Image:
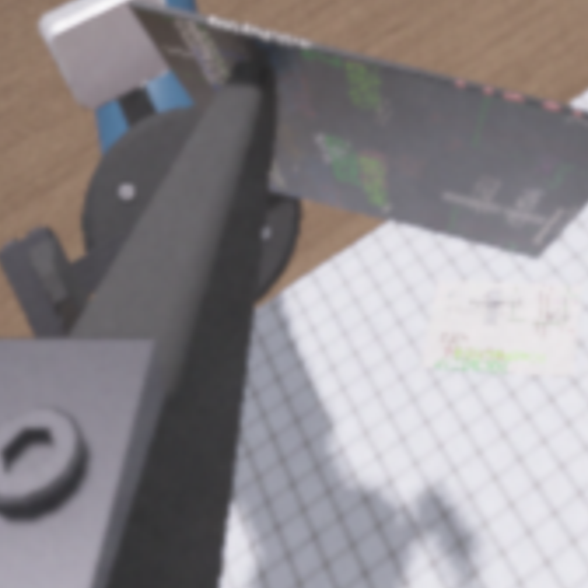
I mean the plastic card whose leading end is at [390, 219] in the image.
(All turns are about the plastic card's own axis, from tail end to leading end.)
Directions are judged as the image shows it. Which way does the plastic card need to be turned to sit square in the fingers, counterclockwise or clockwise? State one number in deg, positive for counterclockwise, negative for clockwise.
14
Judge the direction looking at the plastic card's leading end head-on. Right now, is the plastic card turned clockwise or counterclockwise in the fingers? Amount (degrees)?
14° counterclockwise
